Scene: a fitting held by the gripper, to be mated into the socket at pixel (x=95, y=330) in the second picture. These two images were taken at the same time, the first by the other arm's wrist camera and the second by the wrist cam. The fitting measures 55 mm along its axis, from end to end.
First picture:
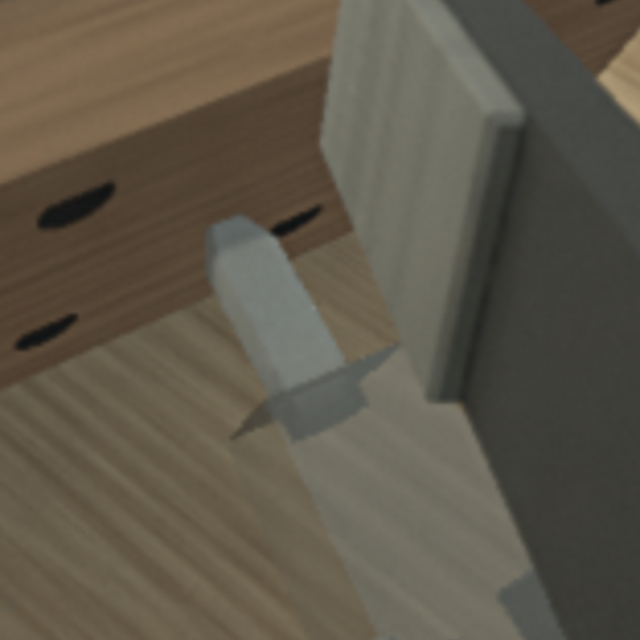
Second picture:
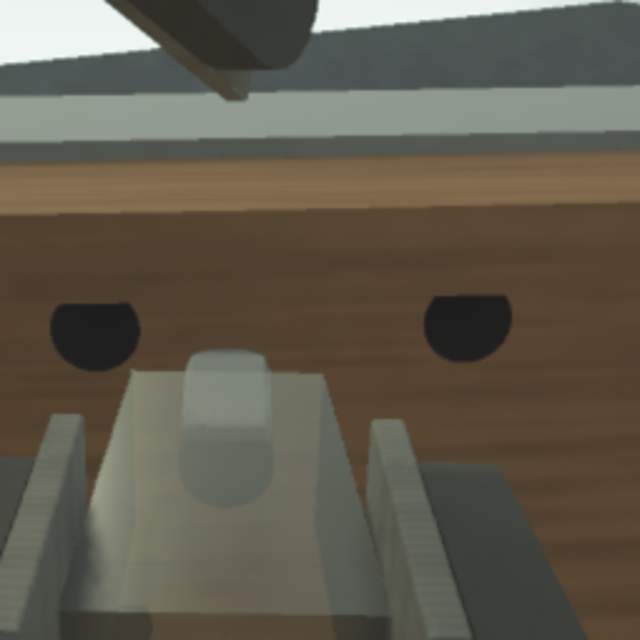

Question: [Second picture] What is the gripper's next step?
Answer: Swing the fitting's tail end 3° right, pivoting on its tip. Move the fitting 13.1 mm left. Then push it straight in.
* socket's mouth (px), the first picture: [76, 205]
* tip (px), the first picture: [223, 225]
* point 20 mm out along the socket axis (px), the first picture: [174, 385]
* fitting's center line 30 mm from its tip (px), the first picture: [382, 517]
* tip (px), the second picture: [227, 361]
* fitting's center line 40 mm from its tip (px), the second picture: [224, 595]
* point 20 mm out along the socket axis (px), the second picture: [84, 413]
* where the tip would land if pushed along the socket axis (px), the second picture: [224, 332]
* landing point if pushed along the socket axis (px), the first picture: [185, 163]
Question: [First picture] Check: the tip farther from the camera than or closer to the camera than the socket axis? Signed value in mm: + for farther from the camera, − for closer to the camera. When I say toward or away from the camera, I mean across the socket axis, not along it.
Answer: 5.2
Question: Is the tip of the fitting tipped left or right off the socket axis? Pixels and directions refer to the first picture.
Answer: right
